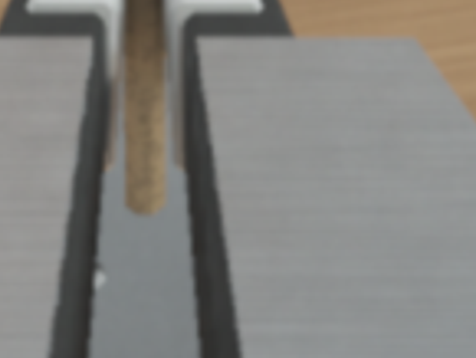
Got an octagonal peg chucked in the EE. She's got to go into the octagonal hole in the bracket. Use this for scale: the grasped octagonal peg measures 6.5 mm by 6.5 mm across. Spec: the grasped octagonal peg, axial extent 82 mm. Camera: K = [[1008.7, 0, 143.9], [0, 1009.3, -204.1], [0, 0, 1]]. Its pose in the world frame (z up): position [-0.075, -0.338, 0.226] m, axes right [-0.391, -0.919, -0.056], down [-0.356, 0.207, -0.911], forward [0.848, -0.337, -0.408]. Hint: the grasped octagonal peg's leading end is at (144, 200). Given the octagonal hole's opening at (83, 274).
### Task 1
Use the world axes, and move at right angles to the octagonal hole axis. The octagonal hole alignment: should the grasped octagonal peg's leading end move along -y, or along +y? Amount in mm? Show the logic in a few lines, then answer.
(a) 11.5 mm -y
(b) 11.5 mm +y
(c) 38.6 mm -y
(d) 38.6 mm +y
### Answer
Move right ≈ -11.1 mm, along [-0.30, -0.96, 0.00]
Move to the far side ≈ -2.8 mm, along [0.96, -0.30, 0.00]
y: -11.1 × -0.96 + -2.8 × -0.3 = 11.5 mm
Final answer: b
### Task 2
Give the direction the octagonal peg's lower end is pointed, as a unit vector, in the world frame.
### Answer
[-0.05, 0.08, -1.00]
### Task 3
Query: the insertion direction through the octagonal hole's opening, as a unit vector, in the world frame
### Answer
[0.00, 0.00, -1.00]
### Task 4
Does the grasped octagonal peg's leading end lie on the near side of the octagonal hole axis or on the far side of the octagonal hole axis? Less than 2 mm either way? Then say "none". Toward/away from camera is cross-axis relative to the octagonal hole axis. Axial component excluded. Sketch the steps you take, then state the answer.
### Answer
Lower end at (144, 200), octagonal hole at (83, 274)
Gap along the axis ≈ 11.7 mm
Pushed straight in, it lands at (148, 252)
Its miss has a component of 14.2 px to the far side
Scale that way ≈ 4.99 px/mm
Offset = 14.2 / 4.99 = 2.8 mm
Final answer: far side
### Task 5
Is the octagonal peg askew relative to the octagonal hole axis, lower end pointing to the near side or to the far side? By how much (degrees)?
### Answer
4° to the near side
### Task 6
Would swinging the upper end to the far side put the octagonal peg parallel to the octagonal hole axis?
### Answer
no
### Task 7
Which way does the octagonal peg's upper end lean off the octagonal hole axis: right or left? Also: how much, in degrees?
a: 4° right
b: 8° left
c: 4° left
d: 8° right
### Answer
a
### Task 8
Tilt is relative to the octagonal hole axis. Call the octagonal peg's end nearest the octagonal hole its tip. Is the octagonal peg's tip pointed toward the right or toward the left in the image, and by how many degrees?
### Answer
Toward the left, 4°
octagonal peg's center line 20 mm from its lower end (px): (144, 96)
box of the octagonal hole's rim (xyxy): [62, 257, 104, 293]
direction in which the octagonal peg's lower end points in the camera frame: [0.00, 0.94, 0.34]
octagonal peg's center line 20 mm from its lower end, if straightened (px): (137, 103)
